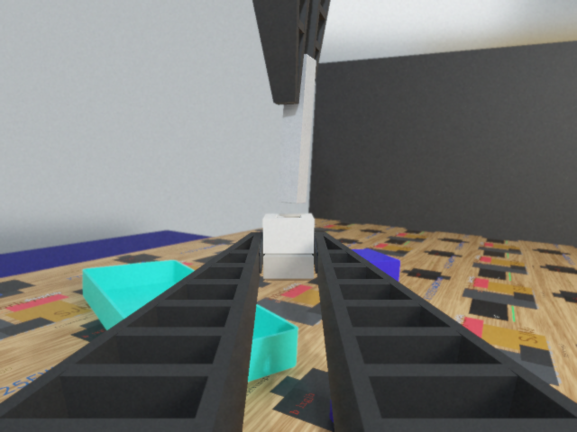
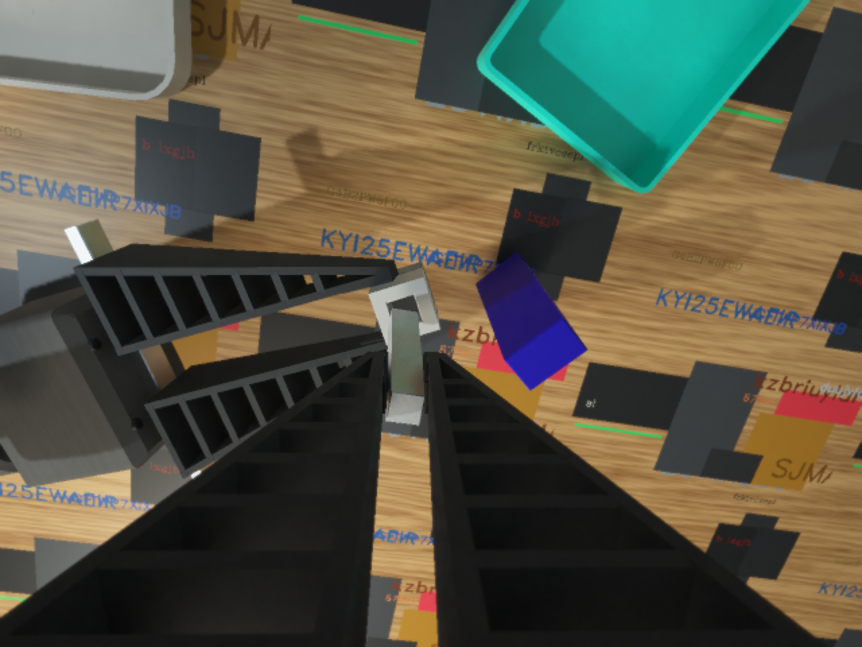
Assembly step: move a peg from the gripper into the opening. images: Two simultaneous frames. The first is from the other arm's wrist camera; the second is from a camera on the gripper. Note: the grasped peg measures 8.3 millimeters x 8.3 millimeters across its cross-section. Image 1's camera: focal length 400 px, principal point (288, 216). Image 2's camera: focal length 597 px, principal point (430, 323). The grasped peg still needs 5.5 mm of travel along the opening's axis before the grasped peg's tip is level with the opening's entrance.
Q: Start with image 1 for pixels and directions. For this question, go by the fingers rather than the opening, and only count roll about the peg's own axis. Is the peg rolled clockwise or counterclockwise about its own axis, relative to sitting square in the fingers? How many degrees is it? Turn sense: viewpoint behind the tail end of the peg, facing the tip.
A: 9 degrees clockwise
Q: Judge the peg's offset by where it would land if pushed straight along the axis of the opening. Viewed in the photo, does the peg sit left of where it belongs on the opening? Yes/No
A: No
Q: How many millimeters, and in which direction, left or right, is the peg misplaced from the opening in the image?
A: 1.3 mm, right
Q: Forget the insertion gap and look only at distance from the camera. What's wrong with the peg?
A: Too close to the camera.
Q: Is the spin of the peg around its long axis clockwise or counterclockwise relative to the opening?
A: clockwise
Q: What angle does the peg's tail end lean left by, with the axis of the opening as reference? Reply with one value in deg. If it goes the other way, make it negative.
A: -4
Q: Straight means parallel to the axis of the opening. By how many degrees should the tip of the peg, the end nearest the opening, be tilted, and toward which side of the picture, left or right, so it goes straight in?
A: 4° to the right
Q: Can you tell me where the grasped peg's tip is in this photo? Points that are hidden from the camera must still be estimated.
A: (291, 202)
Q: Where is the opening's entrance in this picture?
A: (288, 216)
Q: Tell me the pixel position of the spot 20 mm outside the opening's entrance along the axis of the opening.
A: (288, 165)
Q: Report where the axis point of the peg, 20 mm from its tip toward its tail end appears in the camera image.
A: (295, 150)
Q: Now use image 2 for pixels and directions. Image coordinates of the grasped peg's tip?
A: (402, 321)
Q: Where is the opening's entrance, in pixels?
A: (404, 311)
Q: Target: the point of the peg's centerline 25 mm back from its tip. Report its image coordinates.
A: (403, 355)
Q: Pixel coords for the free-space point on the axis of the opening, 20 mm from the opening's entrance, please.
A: (404, 332)
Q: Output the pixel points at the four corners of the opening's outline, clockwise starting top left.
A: (387, 303), (413, 295), (422, 320), (395, 328)
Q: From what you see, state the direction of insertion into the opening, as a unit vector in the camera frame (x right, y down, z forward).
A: [-0.04, -0.33, 0.94]
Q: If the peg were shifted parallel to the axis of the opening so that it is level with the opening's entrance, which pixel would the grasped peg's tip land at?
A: (402, 316)
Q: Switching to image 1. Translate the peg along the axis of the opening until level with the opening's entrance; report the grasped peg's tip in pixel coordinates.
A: (291, 216)
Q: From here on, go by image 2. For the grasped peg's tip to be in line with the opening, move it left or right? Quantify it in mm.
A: 0.6 mm right
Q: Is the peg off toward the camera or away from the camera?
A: away from the camera
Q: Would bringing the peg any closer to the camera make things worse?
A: No
